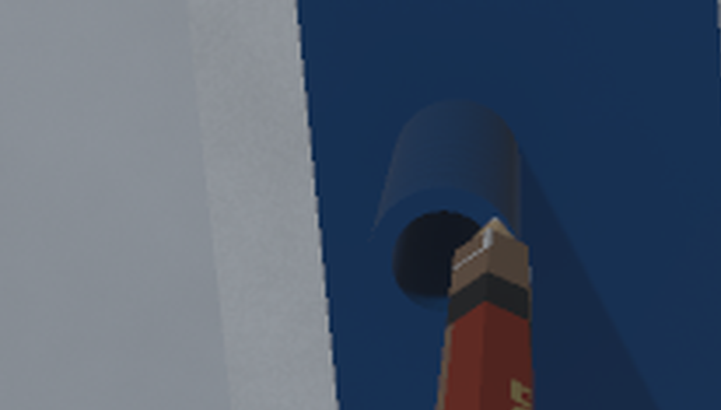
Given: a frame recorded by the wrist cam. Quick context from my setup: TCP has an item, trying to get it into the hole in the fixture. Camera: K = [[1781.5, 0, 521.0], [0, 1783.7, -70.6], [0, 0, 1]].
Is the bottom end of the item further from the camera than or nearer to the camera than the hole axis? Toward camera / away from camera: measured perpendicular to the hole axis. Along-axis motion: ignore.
Nearer

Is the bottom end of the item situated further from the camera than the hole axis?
No

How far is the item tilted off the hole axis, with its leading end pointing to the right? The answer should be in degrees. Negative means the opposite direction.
0

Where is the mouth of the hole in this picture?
(443, 261)

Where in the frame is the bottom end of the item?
(495, 221)

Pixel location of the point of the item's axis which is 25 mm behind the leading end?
(491, 299)

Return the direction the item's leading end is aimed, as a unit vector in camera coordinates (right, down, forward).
[0.00, -0.12, 0.99]

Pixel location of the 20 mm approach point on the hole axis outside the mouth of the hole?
(435, 324)

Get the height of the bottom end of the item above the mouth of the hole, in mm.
10.6 mm

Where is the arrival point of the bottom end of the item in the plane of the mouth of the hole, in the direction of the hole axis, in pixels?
(496, 193)

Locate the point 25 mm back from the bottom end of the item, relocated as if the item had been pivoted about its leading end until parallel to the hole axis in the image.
(491, 302)
